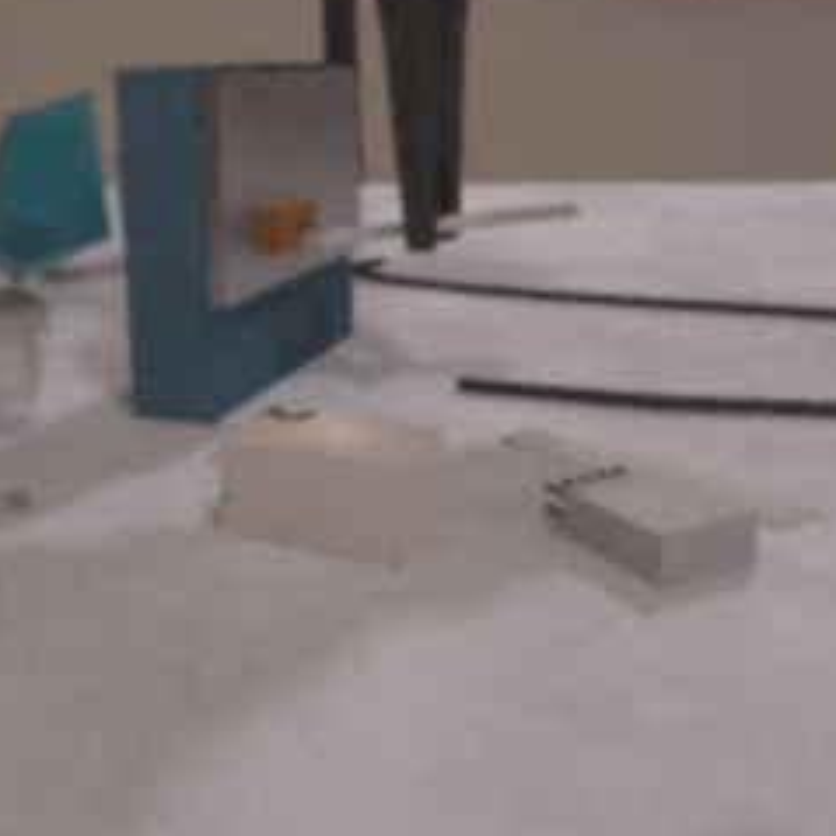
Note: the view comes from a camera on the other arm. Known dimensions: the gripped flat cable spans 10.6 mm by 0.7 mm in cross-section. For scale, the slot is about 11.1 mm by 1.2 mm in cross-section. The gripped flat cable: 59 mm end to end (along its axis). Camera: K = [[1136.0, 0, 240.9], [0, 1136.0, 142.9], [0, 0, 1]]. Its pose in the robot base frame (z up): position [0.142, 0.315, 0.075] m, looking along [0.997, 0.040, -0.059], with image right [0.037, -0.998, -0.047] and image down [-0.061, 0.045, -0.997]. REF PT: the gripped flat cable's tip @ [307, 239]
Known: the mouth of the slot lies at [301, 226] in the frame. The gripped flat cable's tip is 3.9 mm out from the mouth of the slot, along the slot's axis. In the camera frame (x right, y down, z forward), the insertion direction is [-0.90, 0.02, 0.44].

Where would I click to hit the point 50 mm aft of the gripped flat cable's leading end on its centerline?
[535, 213]
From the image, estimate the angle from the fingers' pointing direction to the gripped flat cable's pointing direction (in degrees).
84.8°
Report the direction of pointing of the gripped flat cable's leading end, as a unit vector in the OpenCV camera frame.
[-0.98, 0.13, 0.16]
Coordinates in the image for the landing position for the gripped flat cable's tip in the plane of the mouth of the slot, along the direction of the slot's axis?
[291, 239]
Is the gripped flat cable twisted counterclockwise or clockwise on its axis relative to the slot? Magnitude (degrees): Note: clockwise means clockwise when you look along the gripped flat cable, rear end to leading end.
Can't tell exactly from this view: somewhere between 2.0° clockwise and 33.0° counterclockwise. I'd look again from closer, or from another side.
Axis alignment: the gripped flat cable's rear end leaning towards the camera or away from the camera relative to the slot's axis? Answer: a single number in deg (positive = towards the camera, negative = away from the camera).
-15.9
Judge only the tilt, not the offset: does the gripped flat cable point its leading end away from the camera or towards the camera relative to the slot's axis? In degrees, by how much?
towards, 15.9°
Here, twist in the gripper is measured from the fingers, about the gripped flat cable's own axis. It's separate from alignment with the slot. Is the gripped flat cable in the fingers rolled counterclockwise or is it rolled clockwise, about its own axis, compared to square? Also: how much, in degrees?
Hard to tell from this view: somewhere between 17.0° clockwise and 18.0° counterclockwise. A closer look or another angle would help.
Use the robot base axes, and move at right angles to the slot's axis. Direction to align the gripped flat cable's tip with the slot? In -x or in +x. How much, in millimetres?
+x, 5.9 mm
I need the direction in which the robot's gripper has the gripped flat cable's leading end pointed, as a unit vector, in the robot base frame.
[0.12, 0.99, -0.09]
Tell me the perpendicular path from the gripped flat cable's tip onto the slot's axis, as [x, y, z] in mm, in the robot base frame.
[5.9, -2.6, 2.1]
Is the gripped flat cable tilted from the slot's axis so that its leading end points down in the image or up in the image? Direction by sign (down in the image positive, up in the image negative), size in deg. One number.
+7.6
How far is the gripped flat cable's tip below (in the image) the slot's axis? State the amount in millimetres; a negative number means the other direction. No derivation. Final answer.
+3.1
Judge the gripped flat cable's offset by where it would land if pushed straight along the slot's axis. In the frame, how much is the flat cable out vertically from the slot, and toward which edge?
3.1 mm, toward the bottom edge
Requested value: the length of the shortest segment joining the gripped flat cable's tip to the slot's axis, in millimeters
6.8 mm
